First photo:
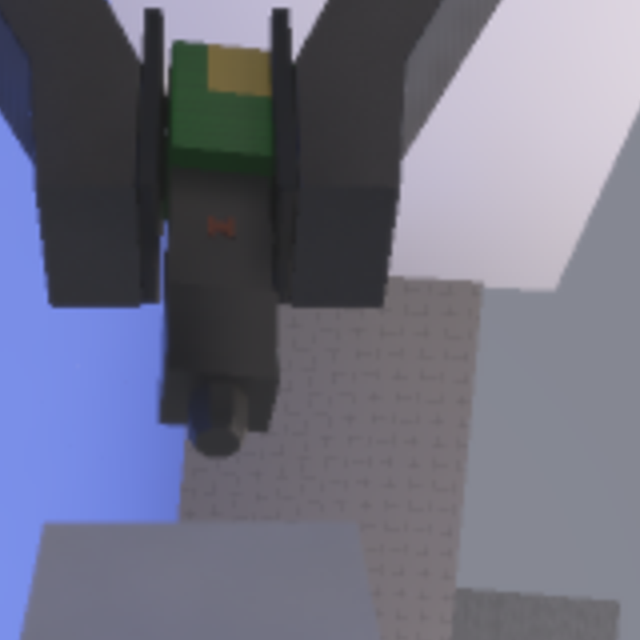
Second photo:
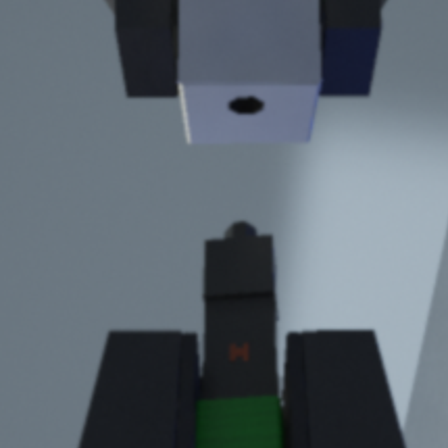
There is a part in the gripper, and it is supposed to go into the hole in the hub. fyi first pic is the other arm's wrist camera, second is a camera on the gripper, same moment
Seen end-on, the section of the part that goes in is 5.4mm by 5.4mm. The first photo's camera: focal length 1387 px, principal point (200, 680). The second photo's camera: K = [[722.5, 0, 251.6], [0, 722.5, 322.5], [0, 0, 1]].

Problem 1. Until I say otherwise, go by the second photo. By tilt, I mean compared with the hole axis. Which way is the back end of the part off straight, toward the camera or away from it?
Toward the camera, by 24°.
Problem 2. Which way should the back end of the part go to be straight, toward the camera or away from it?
Away from the camera, by 24°.
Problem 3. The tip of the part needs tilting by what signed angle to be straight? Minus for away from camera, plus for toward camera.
+24°
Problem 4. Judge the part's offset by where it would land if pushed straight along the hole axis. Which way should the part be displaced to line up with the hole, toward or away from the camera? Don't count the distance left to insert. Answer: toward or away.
away
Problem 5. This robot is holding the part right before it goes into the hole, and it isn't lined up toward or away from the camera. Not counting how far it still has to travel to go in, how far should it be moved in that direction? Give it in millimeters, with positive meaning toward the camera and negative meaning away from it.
-2.4 mm
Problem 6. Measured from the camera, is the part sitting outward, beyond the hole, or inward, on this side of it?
Inward
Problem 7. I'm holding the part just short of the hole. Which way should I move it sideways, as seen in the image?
Right.
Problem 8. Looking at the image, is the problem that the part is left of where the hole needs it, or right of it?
It's left of it.
